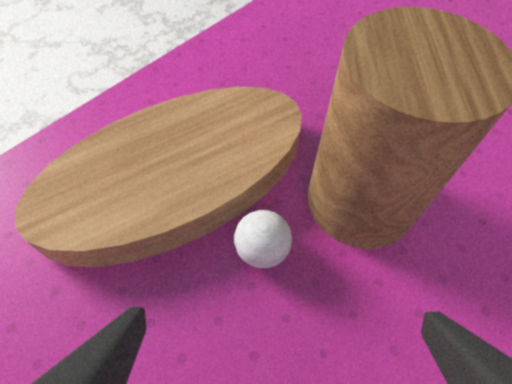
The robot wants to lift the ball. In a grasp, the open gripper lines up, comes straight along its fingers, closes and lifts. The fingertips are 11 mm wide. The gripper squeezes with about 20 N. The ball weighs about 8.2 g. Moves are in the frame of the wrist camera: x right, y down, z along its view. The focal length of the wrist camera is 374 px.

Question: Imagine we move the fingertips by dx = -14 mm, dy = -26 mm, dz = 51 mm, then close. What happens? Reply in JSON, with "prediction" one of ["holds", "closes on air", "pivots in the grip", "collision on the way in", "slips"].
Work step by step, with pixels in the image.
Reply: Open fingertips: (147, 224) and (341, 227)
Their height above the table: 38 mm
Way in: clear.
Between the pads: nothing. They close 8 mm short of it.
Answer: {"prediction": "closes on air"}

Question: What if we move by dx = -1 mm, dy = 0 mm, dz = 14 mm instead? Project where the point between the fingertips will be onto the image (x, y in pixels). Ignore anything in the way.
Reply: (277, 308)
